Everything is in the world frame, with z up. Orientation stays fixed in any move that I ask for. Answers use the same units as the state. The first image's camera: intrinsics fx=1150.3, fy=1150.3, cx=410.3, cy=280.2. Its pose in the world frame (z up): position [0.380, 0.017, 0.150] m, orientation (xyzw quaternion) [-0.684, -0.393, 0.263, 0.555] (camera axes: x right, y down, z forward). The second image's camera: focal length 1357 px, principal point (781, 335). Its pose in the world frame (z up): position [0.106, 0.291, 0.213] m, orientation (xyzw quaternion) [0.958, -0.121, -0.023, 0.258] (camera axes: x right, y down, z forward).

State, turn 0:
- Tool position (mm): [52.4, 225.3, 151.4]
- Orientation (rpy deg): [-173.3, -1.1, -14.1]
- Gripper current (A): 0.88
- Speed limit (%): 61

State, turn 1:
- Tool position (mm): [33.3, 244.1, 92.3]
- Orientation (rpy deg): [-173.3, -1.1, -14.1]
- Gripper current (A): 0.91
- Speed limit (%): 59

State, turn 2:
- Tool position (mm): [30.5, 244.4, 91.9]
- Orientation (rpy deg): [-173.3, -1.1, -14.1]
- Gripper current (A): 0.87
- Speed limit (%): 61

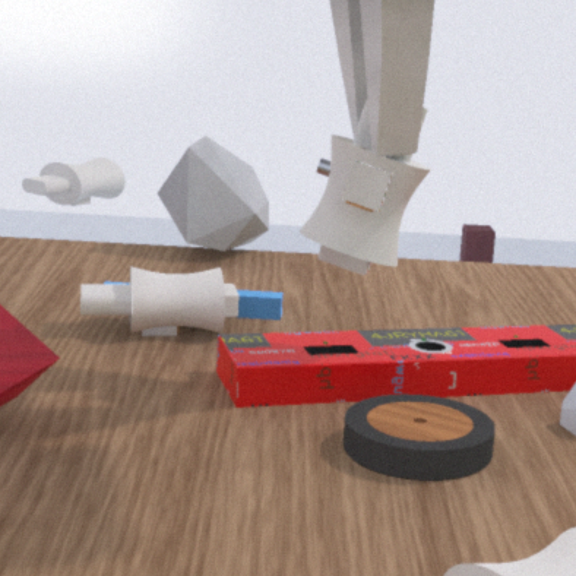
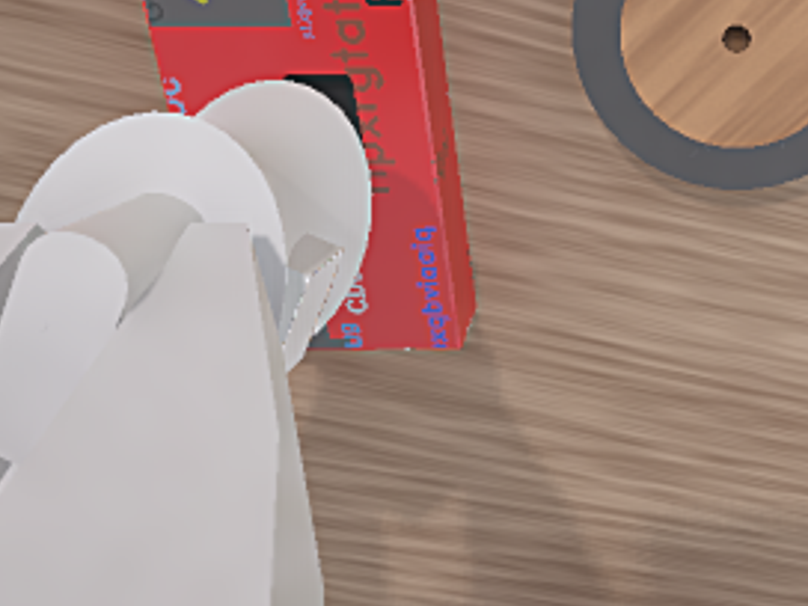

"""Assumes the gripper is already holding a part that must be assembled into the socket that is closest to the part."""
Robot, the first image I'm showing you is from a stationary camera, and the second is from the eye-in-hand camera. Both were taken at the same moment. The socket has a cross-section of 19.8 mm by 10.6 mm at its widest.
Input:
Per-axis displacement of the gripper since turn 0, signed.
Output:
[-21.9, 19.1, -59.5]
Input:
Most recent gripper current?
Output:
0.87 A
